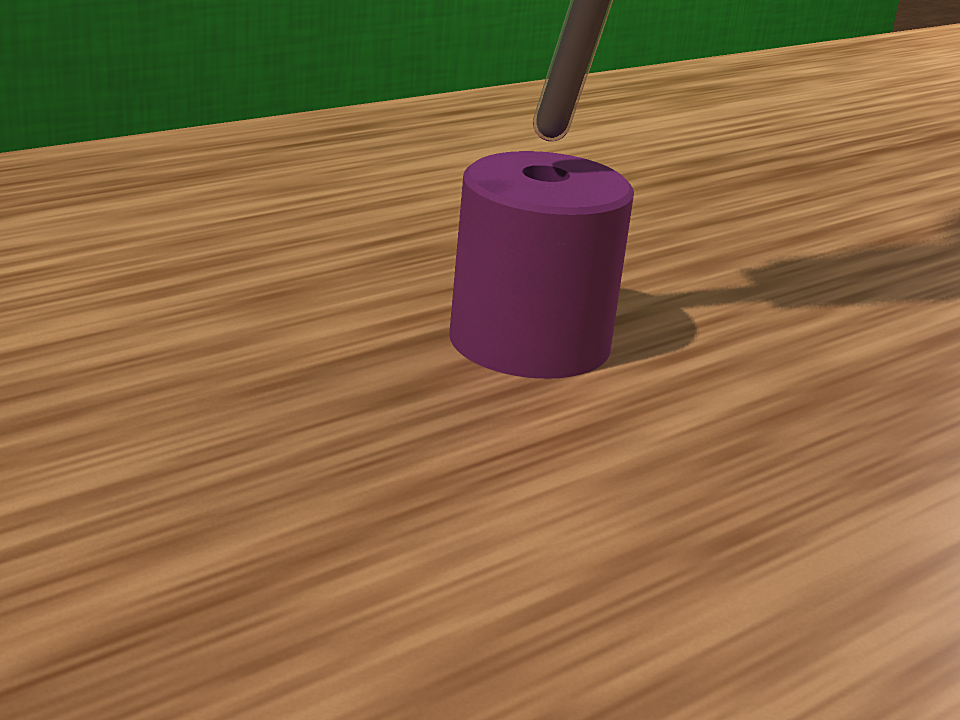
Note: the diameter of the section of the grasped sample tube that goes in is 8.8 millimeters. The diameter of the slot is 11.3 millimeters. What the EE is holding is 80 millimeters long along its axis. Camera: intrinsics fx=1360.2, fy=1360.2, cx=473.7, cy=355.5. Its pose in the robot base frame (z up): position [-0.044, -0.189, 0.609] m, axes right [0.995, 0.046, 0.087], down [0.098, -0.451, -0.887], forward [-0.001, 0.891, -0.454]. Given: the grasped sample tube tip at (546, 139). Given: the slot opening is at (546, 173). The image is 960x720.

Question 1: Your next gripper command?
Tilt the grasped sample tube's rear end 11° left and 4° away from the camera, pivoting on its tip. Move the grasped sample tube 1 mm right and 2 mm toward the camera. Then slide it straight in.
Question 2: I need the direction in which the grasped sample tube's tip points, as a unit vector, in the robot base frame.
[-0.19, 0.08, -0.98]
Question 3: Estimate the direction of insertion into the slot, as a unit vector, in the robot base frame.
[0.00, 0.00, -1.00]
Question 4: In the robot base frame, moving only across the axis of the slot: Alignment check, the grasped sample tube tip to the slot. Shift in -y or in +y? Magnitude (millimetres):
3 mm -y
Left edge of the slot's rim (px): (522, 170)
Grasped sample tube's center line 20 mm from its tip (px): (572, 59)
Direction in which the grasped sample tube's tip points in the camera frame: [-0.27, 0.81, 0.52]
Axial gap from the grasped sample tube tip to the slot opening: 7 mm
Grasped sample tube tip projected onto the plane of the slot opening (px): (542, 169)
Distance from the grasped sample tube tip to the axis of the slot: 3 mm
